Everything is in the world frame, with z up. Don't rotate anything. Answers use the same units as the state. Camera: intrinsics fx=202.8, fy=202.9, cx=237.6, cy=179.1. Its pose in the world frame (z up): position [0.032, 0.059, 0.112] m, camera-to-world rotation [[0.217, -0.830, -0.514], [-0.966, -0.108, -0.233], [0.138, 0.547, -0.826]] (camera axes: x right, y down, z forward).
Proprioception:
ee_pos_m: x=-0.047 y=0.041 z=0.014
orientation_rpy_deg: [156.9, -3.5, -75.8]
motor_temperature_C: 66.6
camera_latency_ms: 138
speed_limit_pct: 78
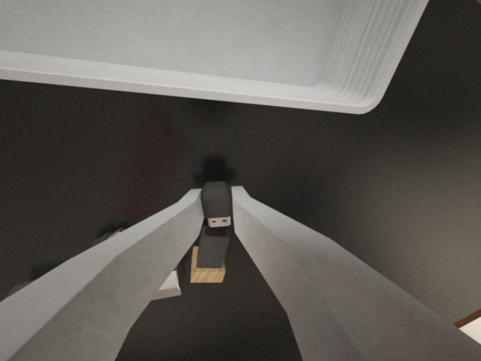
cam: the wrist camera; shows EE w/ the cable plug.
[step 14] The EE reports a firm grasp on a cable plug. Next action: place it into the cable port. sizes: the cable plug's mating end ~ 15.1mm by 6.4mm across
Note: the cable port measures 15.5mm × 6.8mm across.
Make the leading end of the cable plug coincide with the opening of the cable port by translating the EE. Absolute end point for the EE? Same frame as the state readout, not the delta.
x=-0.056 y=0.042 z=0.013
